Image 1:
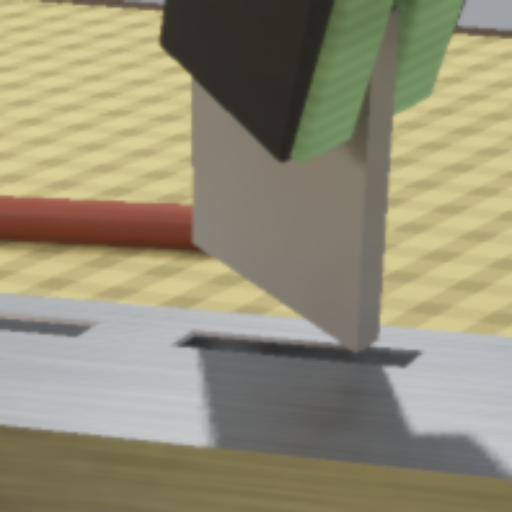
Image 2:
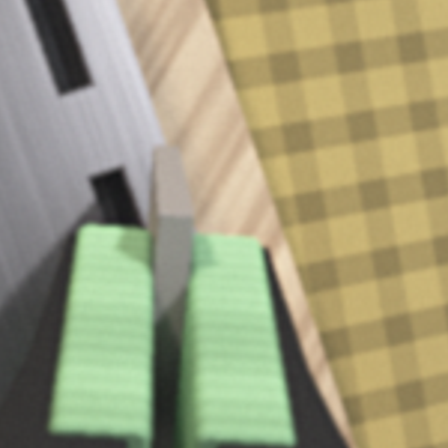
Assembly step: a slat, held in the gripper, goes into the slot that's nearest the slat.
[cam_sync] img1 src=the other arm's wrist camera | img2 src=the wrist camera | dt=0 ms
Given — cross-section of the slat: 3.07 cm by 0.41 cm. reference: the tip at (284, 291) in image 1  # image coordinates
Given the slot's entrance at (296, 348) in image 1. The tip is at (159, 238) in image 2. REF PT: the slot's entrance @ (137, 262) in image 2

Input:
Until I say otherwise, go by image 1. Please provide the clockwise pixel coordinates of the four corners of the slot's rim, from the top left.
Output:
(175, 345), (194, 331), (419, 352), (403, 366)
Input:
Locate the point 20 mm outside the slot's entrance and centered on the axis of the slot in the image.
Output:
(286, 196)
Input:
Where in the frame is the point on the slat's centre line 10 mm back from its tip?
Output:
(285, 228)
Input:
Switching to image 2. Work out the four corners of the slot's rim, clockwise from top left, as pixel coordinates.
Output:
(90, 178), (121, 167), (184, 344), (154, 355)
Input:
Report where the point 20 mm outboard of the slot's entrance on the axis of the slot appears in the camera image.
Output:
(163, 259)
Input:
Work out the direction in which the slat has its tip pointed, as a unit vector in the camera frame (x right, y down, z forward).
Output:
[-0.04, -0.32, 0.95]
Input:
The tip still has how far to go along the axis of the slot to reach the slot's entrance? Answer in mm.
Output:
6.3 mm
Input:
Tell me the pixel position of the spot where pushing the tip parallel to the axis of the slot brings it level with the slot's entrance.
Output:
(151, 239)
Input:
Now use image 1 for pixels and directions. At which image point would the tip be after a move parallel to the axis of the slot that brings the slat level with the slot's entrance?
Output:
(287, 338)
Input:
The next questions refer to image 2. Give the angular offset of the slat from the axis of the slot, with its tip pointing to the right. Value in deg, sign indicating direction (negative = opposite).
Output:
10.8
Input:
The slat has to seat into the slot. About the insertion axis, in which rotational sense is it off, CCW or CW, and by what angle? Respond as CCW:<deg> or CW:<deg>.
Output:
CW:22.3
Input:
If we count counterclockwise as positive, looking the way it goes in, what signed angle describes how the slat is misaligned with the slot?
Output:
-22.3°
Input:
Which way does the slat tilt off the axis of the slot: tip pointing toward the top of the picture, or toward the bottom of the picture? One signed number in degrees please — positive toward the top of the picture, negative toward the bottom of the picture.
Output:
17.6
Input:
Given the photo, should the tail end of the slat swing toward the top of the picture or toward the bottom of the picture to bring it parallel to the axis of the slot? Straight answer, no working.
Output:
up
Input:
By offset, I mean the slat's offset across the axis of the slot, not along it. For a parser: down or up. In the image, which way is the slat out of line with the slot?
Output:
up
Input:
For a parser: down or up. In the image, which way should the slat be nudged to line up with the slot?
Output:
down
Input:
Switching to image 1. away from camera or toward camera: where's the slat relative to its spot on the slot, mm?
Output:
away from camera, 4.4 mm
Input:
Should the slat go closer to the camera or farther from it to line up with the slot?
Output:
Closer
